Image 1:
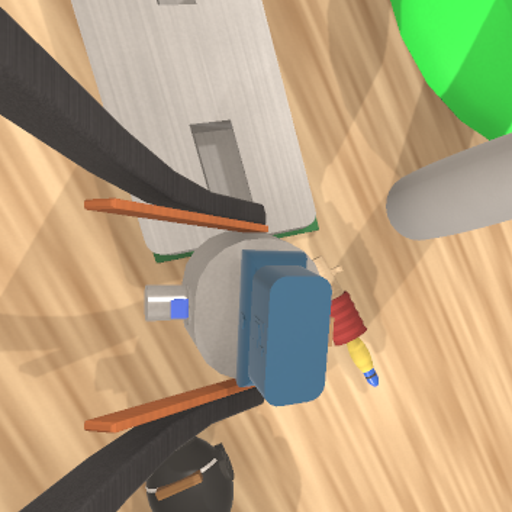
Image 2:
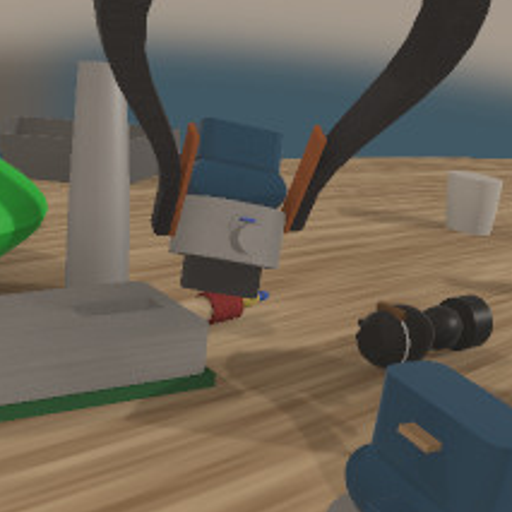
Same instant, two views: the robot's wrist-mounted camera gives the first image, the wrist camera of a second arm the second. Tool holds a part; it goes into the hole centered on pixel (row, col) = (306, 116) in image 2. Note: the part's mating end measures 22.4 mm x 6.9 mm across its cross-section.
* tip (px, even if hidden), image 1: (234, 286)
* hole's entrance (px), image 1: (223, 170)
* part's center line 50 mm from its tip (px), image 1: (298, 341)
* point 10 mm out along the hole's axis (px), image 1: (220, 163)
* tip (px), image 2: (218, 293)
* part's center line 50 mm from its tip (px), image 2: (241, 128)
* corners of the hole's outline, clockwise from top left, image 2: (68, 305), (148, 296), (164, 307), (82, 317)
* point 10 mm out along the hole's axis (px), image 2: (118, 273)
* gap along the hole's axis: 2.6 mm
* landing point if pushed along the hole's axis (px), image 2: (217, 301)
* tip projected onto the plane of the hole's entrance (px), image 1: (235, 285)
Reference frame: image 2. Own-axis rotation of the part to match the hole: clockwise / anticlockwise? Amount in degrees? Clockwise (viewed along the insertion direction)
anticlockwise, 16 degrees
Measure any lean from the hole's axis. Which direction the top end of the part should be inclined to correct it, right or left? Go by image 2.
It should be inclined to the left.
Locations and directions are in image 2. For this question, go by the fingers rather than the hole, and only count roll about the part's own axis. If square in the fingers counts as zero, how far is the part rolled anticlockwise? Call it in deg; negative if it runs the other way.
0
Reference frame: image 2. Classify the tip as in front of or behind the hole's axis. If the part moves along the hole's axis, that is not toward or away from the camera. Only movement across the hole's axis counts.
behind
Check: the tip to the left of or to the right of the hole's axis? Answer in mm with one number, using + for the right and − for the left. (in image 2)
29.2
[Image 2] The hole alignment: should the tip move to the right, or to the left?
left
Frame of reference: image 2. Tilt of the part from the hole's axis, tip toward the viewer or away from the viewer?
toward
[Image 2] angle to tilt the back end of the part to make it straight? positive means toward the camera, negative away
+17°
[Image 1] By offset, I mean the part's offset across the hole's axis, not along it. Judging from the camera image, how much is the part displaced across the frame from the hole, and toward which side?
2.2 mm toward the right
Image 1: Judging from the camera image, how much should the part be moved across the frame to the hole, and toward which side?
2.2 mm toward the left
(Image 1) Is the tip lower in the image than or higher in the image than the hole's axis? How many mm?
lower, 31.2 mm
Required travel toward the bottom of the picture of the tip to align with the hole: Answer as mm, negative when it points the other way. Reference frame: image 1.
-31.2
